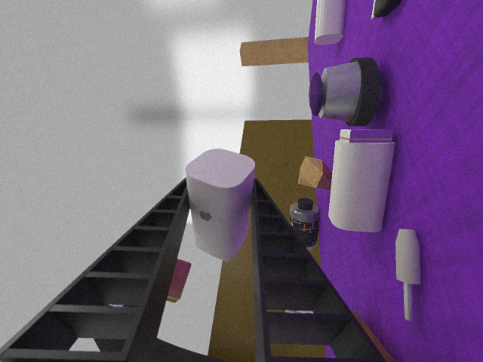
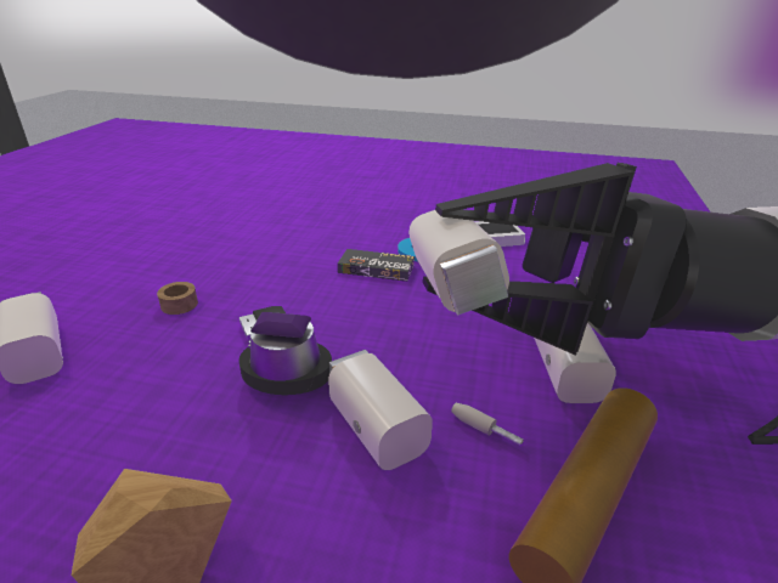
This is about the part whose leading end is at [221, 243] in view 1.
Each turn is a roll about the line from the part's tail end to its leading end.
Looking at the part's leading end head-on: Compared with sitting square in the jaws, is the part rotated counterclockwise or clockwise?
counterclockwise
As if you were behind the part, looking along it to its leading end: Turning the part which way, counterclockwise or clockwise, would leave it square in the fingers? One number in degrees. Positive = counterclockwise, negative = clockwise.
+26
